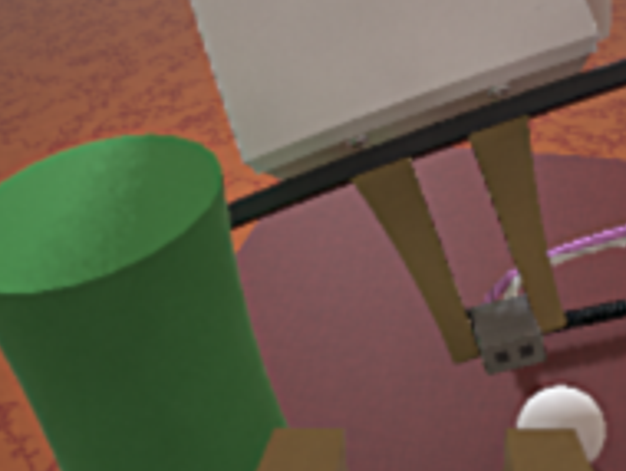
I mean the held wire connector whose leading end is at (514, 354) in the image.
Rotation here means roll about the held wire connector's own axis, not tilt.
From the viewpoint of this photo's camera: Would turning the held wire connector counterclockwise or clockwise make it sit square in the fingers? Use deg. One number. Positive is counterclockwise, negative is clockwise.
6
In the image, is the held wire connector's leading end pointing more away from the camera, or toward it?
toward
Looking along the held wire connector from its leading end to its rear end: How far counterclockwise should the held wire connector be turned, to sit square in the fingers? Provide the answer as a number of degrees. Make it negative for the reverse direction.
6
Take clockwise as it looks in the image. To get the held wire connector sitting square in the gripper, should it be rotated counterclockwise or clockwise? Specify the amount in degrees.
counterclockwise, 6°
